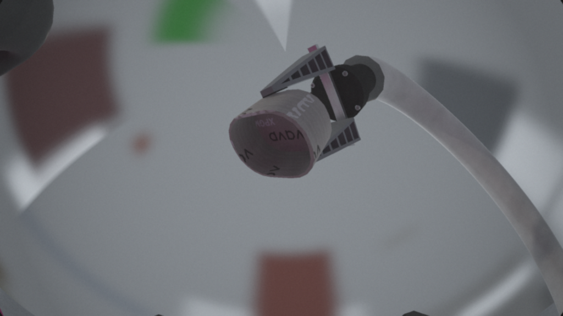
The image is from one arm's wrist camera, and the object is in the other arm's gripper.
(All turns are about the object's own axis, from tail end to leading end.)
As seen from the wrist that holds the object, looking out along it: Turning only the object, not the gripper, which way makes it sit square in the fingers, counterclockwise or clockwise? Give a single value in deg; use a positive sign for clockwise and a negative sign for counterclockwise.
8
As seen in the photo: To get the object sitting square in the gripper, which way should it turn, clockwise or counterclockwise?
Counterclockwise
